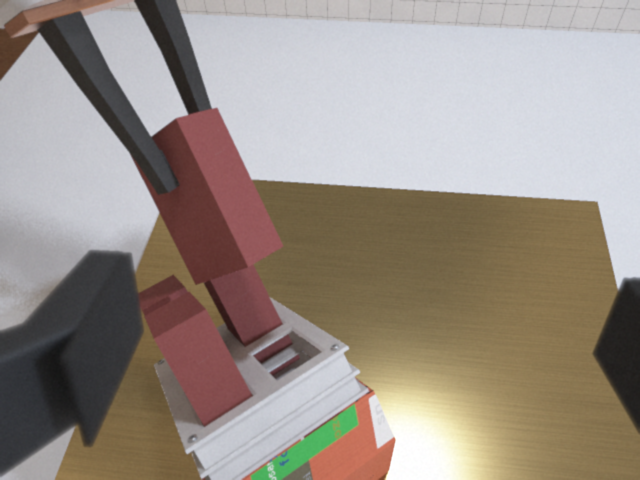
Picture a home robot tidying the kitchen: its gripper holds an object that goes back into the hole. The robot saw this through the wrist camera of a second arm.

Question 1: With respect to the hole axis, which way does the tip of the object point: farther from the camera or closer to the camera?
Closer
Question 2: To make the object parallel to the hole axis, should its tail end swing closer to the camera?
Yes
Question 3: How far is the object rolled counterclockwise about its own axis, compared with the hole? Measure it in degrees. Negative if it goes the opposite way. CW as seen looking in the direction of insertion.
+29.1
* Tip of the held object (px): [238, 266]
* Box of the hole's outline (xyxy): [250, 328, 321, 379]
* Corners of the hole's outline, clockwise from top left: [250, 352], [290, 328], [321, 350], [276, 379]
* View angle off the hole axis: 65.9°
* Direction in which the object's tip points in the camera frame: [0.42, 0.90, 0.11]
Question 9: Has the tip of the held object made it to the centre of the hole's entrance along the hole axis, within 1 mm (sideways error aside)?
No
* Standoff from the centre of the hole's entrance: 0.060 m
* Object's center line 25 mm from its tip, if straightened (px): [219, 227]
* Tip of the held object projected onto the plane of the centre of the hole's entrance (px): [282, 352]
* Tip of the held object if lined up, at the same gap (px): [240, 265]
